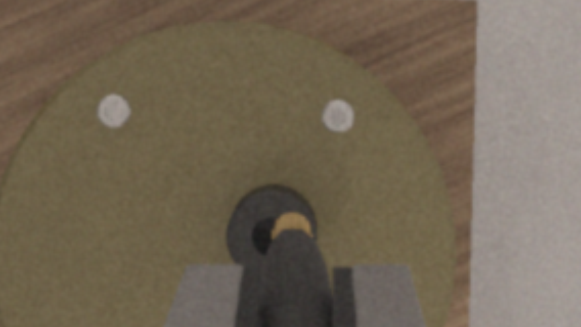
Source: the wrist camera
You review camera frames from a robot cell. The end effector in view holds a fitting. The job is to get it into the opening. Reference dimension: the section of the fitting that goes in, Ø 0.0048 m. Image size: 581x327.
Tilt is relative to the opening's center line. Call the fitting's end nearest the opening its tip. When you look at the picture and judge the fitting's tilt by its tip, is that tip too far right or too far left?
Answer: The tip is too far left.

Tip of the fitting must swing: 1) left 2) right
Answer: 2

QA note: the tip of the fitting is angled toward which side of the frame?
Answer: Left

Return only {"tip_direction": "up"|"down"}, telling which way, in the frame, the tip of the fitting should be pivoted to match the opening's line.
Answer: {"tip_direction": "down"}

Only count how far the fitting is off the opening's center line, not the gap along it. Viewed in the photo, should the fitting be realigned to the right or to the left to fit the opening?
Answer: Left

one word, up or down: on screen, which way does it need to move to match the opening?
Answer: down

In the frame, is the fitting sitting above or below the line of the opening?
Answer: Above

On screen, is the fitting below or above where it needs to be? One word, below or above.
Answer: above
